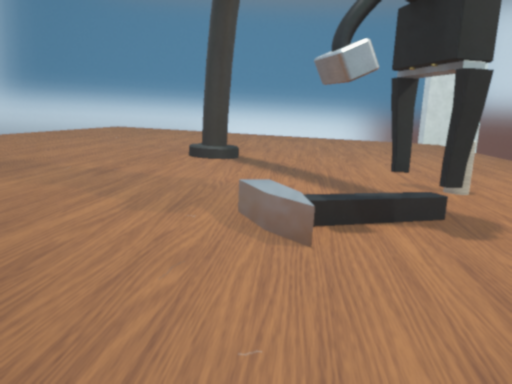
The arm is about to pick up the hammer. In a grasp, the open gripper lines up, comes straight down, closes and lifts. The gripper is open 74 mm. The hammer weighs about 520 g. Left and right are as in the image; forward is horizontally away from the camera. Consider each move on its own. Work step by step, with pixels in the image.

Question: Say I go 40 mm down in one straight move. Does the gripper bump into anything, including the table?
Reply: Path of the gripper's tip: (422, 178) to (417, 223)
Height above the table: 34 mm to -6 mm
After 36 mm, a finger hits the table at (390, 208).
Answer: Yes

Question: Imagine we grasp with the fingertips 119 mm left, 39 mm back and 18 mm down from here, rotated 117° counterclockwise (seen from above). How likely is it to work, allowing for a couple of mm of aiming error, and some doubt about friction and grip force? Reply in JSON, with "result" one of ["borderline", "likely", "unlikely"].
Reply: Open fingertips: (247, 205) and (320, 197)
Their height above the table: 16 mm
Way in: a finger hits the hammer at (328, 195).
Answer: {"result": "unlikely"}

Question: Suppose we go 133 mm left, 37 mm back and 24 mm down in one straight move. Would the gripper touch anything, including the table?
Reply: Path of the gripper's tip: (422, 178) to (267, 206)
Height above the table: 34 mm to 11 mm
After 113 mm, a finger hits the hammer at (304, 195).
Answer: Yes

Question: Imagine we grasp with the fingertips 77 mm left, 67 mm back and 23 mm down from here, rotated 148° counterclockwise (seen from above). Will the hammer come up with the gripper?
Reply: Open fingertips: (336, 230) and (355, 209)
Their height above the table: 12 mm
Way in: a finger hits the hammer at (349, 196).
Answer: No.

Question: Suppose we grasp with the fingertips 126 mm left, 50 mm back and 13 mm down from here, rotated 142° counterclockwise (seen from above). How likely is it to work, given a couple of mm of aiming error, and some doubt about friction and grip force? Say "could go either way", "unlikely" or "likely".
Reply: Open fingertips: (254, 204) and (297, 190)
Their height above the table: 22 mm
Way in: clear.
The fingers overlap it by 6 mm from their tips.
Width at the pads: 44 mm
Once gripped, the pads press on it about 5° from head-on.
Weight: about 520 g
Center of mass: (282, 206), 8 mm horizontally from the middle of where it's gripped
The pads can hold that.
Answer: likely
